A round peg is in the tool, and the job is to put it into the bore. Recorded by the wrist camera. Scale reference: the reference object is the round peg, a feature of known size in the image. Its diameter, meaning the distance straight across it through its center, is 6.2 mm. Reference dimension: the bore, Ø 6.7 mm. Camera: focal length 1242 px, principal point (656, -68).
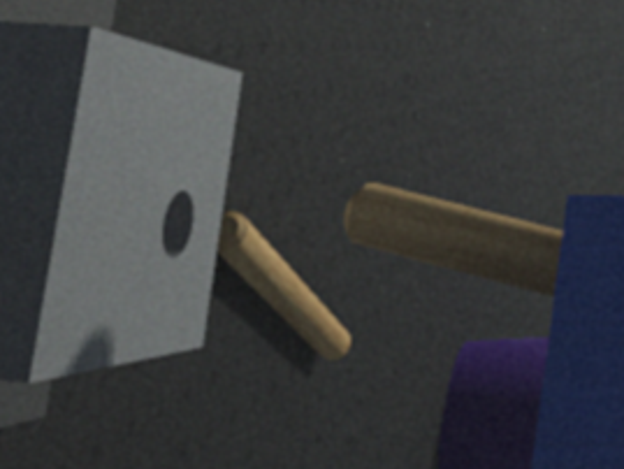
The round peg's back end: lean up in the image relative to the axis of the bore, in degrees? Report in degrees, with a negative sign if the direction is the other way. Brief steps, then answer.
Tip at (354, 210)
20 mm back along its center line: (534, 257)
If it were straight, that would be at (547, 224)
The difference has a component of 34.1 px down in the image
At about 10.4 px/mm, that's 34.1 / 10.4 = 3.3 mm
Its back end leans asin(3.3 / 20) = 9° that way, so its tip points up in the image
So: -9

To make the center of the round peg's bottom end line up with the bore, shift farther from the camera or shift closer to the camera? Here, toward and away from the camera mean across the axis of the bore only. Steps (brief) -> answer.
Tip at (354, 210), bore at (178, 224)
Gap along the axis ≈ 16.8 mm
Pushed straight in, it lands at (197, 199)
Its miss has a component of 14.6 px farther from the camera
Scale that way ≈ 4.32 px/mm
Offset = 14.6 / 4.32 = 3.4 mm
So: Closer

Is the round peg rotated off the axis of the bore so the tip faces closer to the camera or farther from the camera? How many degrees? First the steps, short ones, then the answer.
If it were straight, the round peg would be seen about 72° from end-on
It's seen about 63° from end-on
Its back end leans 72 - 63 = 9° closer to the camera, so its tip points farther from the camera
So: Farther, 9°
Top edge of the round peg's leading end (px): (360, 190)
